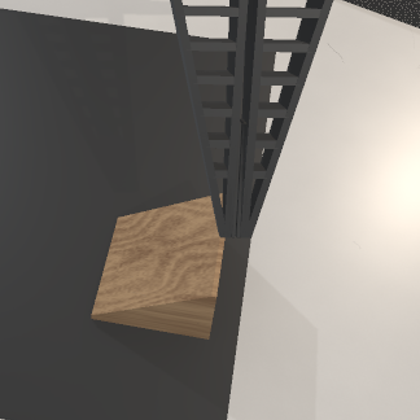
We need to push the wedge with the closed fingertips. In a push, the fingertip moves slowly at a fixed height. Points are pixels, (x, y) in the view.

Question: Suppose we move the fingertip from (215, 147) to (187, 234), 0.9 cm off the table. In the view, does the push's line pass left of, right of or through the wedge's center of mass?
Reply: Through it

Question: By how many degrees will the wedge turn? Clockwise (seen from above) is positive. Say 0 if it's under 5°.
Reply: 0
